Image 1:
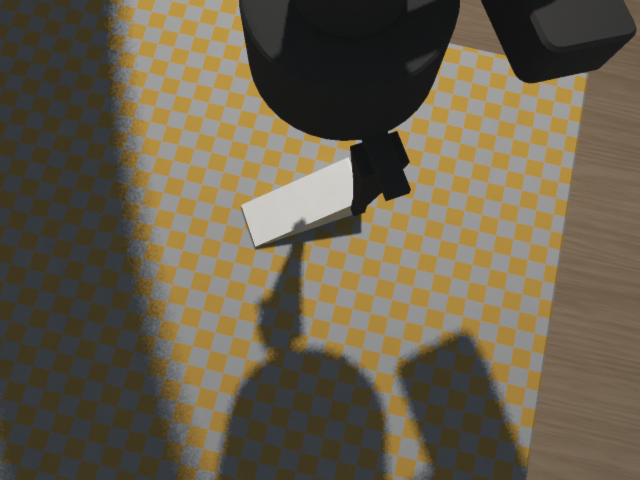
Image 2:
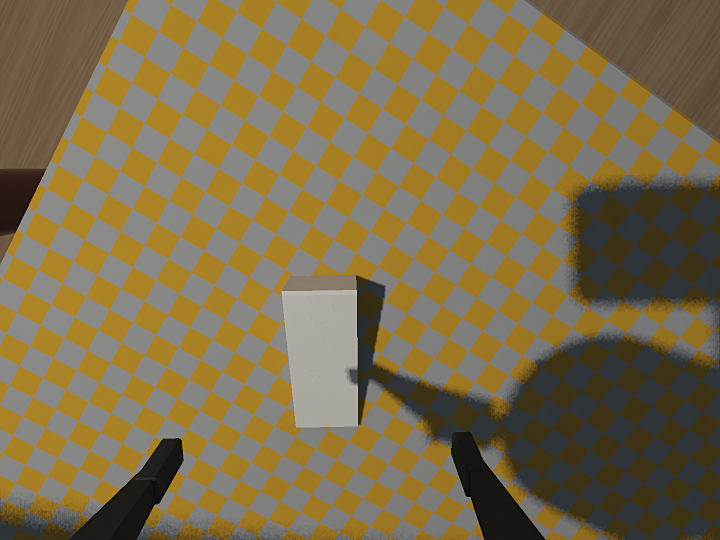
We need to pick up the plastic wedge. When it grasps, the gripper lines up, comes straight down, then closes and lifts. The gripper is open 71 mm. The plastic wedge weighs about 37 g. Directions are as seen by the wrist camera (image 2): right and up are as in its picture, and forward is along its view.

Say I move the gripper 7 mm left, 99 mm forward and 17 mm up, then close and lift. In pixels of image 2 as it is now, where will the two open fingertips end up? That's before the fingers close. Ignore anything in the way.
(245, 334) and (395, 332)

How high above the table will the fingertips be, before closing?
11 mm

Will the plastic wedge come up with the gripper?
Yes
